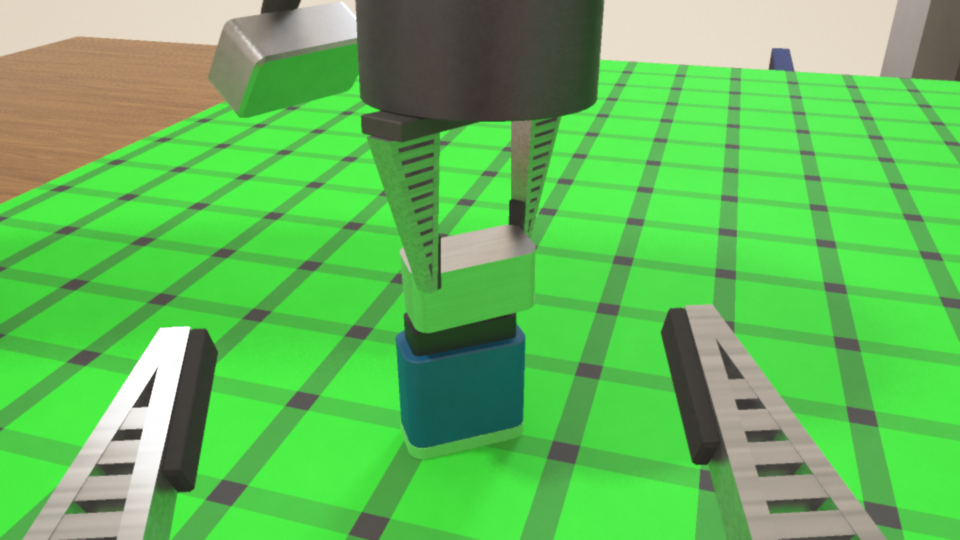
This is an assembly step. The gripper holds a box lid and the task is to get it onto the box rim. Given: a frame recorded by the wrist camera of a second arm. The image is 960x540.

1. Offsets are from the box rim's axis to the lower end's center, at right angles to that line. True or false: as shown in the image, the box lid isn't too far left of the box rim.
True
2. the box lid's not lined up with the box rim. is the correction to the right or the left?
to the left
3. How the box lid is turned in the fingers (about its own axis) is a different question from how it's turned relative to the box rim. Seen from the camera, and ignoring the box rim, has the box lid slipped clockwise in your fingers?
Yes
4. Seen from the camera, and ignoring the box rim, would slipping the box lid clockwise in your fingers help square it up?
No
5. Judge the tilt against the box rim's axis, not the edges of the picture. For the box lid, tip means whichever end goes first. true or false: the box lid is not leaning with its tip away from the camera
false
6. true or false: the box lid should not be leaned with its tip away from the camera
true
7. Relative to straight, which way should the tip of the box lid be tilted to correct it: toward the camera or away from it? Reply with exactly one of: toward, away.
toward
